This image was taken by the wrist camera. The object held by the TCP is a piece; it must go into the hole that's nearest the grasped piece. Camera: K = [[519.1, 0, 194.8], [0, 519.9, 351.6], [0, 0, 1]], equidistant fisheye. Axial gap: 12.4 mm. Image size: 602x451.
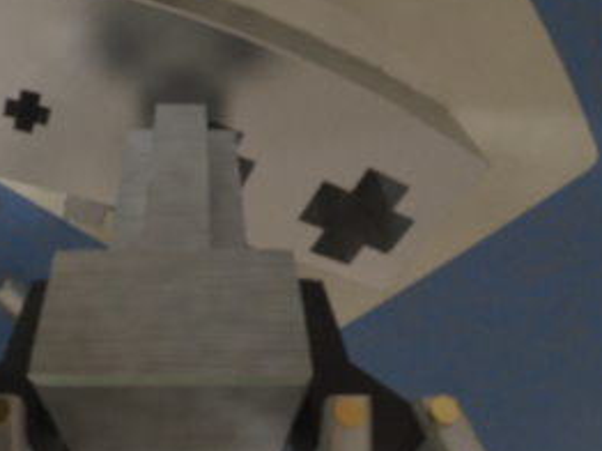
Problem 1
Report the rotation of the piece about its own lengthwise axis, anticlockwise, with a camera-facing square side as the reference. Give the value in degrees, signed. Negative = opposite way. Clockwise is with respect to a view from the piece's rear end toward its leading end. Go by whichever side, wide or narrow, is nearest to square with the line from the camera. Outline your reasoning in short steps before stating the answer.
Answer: Across its leading end, its midline runs from x=130, y=149 to x=233, y=149
Square to the camera, that would run from x=130, y=147 to x=233, y=151
So it's rolled about 3° anticlockwise
So: 3
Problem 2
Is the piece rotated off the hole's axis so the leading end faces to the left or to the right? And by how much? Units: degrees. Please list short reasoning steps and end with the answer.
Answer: Leading end at x=182, y=148
50 mm back along its center line: x=177, y=294
If it were straight, that would be at x=180, y=284
The difference has a component of 3.3 px to the left
At about 5.35 px/mm, that's 3.3 / 5.35 = 0.6 mm
Its rear end leans asin(0.6 / 50) = 1° that way, so its leading end points to the right
So: right, 1 degree
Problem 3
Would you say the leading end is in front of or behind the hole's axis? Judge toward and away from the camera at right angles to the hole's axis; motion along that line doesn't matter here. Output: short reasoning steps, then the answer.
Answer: Leading end at x=182, y=148, hole at x=206, y=163
Gap along the axis ≈ 12.4 mm
Pushed straight in, it lands at x=182, y=127
Its miss has a component of 36.8 px toward the viewer
Scale that way ≈ 3.02 px/mm
Offset = 36.8 / 3.02 = 12.2 mm
So: in front
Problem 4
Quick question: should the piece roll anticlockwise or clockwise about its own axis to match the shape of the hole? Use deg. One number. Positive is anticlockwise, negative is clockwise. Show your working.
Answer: Across its leading end, its midline runs from x=130, y=149 to x=233, y=149
Matched to the hole, that would run from x=132, y=133 to x=229, y=164
So it's rolled about 22° anticlockwise
So: -22
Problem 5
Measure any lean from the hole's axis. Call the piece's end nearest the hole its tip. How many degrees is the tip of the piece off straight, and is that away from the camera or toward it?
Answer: 3°, toward the camera
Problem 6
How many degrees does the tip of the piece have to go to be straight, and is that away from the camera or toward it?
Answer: 3°, away from the camera
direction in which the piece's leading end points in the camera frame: [0.00, -0.82, 0.57]
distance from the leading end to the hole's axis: 13.8 mm
